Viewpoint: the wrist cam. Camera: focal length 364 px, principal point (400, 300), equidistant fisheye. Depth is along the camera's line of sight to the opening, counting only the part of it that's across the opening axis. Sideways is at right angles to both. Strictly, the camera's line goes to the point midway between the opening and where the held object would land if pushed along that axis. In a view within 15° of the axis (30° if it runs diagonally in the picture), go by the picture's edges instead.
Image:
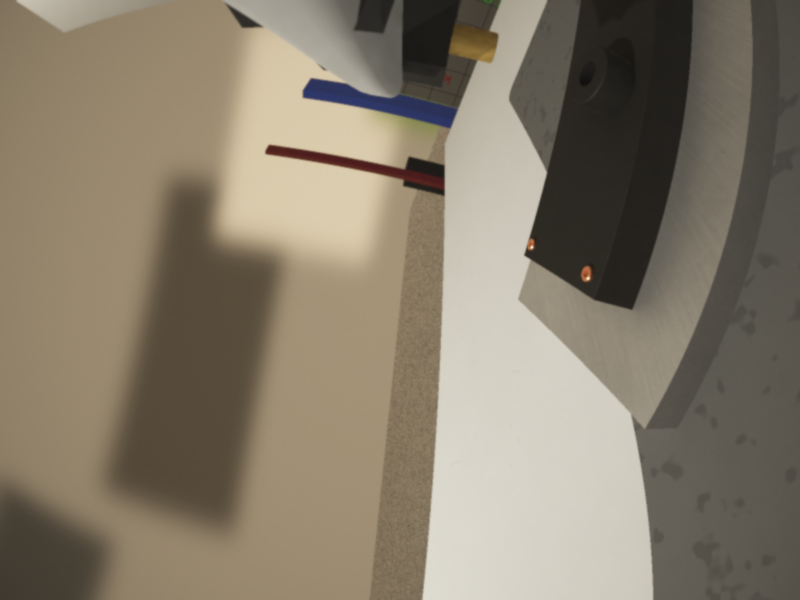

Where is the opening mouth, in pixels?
(587, 73)
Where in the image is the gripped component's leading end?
(494, 48)
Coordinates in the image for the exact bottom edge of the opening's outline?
(581, 86)
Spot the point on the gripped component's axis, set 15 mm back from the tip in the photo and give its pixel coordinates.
(433, 34)
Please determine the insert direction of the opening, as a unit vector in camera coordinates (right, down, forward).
[0.97, 0.19, 0.14]
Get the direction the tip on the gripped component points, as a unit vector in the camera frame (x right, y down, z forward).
[0.98, 0.21, -0.01]
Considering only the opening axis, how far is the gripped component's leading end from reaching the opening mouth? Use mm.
30.2 mm
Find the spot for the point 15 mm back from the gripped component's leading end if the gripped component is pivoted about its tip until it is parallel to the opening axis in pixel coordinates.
(434, 30)
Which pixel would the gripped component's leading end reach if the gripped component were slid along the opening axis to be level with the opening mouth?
(598, 92)
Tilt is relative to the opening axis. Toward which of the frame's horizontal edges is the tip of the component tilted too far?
Toward the top edge
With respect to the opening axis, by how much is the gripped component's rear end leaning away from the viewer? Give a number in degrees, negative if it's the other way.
7
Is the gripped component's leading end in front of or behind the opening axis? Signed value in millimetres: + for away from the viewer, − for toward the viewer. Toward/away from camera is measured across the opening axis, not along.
-10.7
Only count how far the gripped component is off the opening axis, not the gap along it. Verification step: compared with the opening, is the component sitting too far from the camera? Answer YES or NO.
NO
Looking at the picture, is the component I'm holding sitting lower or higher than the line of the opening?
lower
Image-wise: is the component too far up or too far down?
Too far down
